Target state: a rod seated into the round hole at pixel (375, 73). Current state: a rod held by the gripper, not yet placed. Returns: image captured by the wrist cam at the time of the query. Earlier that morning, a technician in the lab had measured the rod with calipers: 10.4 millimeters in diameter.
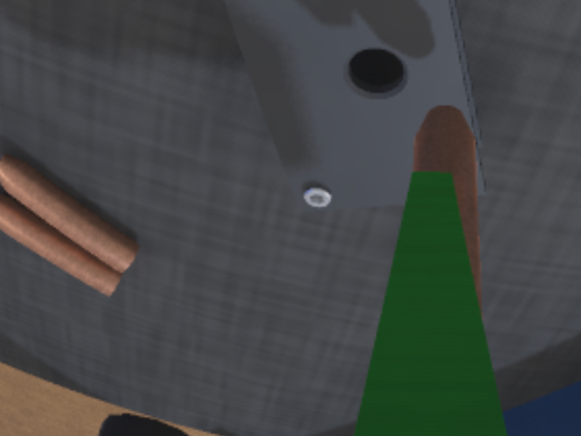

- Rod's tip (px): (444, 118)
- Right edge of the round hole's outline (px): (403, 75)
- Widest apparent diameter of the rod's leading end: 38 px
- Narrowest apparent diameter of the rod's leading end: 27 px
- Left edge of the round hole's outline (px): (347, 71)
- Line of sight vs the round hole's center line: 36°
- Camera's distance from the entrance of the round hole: 14.5 cm
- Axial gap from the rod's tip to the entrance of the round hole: 12.0 mm
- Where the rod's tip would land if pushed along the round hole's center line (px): (444, 79)

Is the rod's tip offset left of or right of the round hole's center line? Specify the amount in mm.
13.1 mm right

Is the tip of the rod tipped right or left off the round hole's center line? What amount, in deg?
0°
